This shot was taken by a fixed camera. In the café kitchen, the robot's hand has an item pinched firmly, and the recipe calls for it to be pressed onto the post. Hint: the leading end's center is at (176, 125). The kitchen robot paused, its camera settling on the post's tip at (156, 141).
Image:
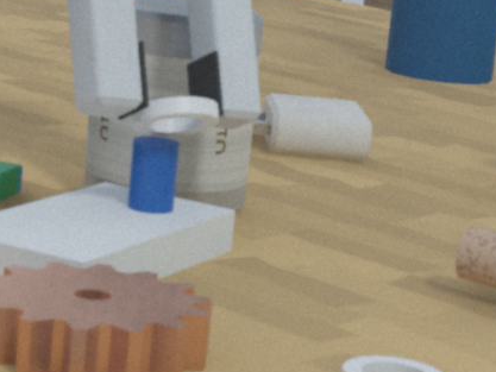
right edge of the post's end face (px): (179, 143)
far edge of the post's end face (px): (156, 136)
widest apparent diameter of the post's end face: 46 px
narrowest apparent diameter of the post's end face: 9 px
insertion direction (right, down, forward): [-0.11, 0.95, 0.30]
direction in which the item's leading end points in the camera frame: [0.09, 0.99, -0.12]
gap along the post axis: 6.3 mm
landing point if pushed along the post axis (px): (174, 148)
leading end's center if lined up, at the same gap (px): (158, 117)

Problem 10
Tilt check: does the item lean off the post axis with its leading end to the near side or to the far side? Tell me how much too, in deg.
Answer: 25 degrees to the near side

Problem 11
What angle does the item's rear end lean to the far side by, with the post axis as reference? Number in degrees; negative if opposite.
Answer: 25

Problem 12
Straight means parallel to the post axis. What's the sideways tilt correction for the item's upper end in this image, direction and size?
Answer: Right, 10°

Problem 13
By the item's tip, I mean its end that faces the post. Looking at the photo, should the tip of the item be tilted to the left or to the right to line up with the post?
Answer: To the left.

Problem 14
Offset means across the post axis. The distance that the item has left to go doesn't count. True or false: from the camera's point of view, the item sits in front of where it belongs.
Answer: True

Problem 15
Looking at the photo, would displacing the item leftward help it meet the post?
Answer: Yes

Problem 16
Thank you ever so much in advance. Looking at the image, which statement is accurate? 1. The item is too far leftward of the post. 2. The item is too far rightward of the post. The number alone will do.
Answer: 2
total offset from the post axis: 9.5 mm
